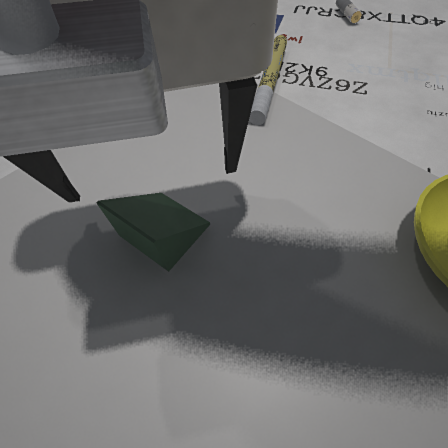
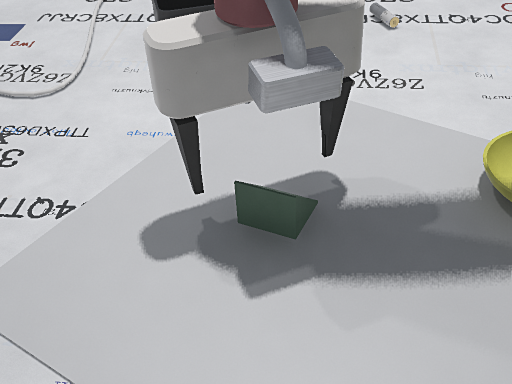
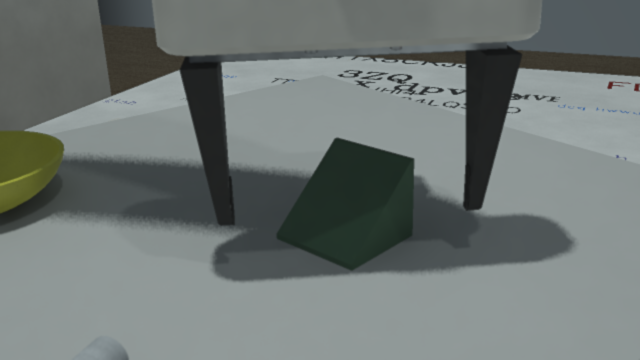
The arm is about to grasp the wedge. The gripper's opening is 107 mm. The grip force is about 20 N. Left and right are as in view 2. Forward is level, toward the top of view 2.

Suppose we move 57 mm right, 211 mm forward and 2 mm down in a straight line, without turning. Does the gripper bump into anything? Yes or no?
No
